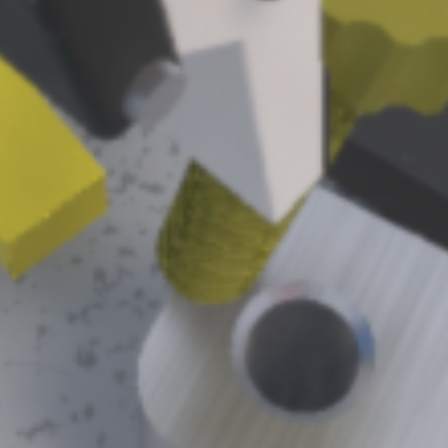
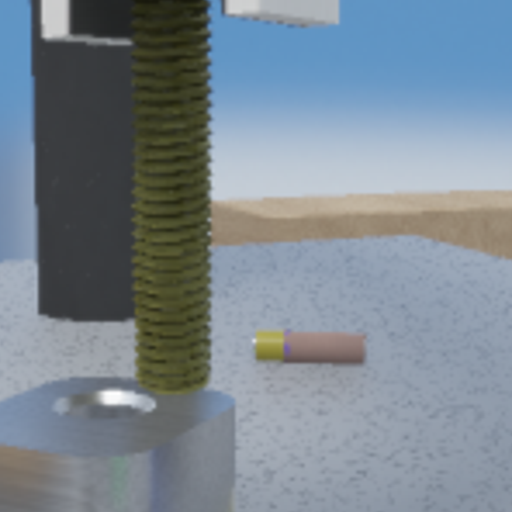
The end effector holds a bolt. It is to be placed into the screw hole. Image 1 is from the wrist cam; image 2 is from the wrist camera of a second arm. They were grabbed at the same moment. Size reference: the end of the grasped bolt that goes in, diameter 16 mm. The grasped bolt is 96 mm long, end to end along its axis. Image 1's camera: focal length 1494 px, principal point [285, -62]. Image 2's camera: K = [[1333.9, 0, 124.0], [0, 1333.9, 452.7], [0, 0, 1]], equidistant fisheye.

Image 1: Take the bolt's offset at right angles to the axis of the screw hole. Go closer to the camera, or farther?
Closer.
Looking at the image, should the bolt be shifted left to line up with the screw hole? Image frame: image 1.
No
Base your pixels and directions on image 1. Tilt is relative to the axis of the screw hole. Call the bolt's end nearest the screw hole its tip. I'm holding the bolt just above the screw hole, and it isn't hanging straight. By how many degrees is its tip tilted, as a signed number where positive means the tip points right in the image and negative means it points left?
-9°
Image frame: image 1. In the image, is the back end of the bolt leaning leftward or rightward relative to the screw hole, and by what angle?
Rightward, 9°
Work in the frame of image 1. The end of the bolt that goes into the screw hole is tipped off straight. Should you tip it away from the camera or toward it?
away
